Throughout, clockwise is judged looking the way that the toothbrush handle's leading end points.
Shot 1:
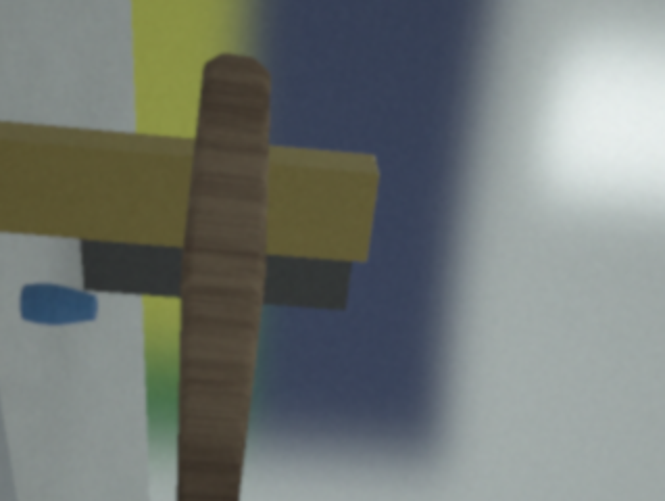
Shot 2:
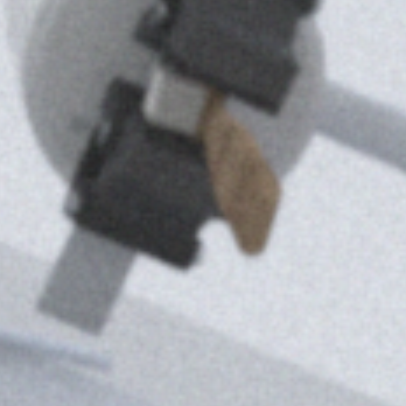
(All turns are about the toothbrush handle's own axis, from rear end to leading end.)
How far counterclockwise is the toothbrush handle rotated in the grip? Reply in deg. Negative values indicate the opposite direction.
-9
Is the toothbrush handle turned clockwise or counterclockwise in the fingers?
clockwise
